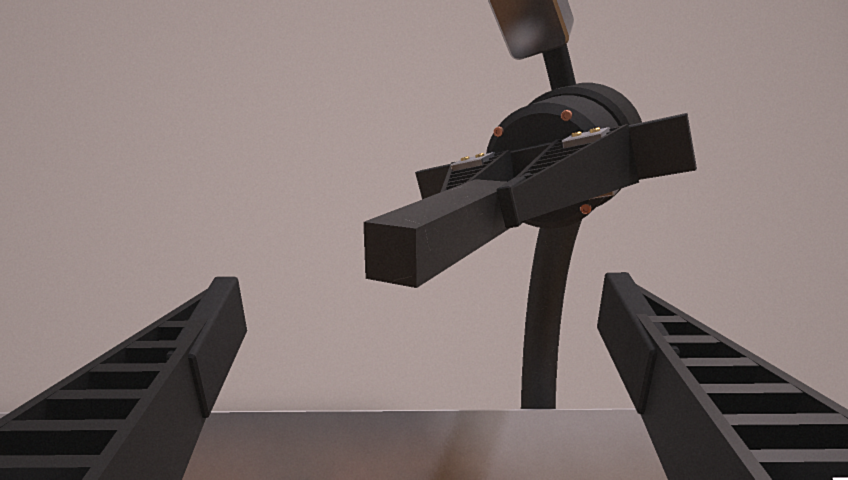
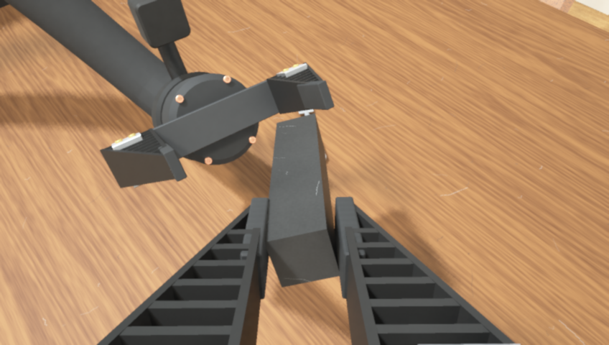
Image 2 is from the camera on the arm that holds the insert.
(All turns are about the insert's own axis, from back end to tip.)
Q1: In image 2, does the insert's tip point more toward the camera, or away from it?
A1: Away
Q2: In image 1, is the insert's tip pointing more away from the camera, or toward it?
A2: Toward
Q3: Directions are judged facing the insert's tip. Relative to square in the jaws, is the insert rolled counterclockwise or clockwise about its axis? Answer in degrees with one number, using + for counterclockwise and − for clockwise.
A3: -14
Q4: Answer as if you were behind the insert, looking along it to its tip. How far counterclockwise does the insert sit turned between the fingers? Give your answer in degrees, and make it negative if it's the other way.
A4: +14
